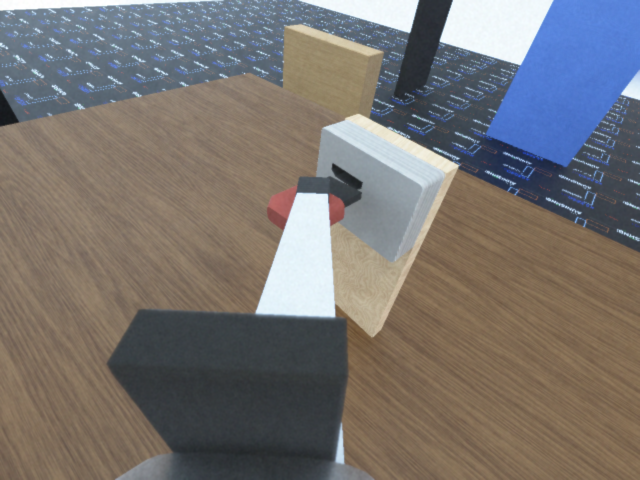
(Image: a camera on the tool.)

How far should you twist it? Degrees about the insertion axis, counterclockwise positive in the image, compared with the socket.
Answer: -8

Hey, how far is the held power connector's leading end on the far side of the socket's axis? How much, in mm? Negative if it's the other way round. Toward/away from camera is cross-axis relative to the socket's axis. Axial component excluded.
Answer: -5.9

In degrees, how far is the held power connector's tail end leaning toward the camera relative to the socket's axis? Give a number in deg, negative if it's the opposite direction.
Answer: 0

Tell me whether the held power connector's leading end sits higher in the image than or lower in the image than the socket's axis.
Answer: Lower

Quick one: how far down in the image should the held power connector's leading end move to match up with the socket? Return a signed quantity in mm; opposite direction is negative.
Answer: -5.6
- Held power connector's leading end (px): [345, 189]
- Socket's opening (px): [346, 177]
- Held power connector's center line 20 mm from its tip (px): [318, 202]
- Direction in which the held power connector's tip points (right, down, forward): [0.73, -0.42, 0.54]

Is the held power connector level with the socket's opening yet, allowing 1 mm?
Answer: No
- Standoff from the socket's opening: 9.6 mm
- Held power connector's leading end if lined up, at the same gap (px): [334, 183]
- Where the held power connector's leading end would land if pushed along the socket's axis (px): [356, 183]
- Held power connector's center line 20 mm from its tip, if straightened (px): [318, 202]
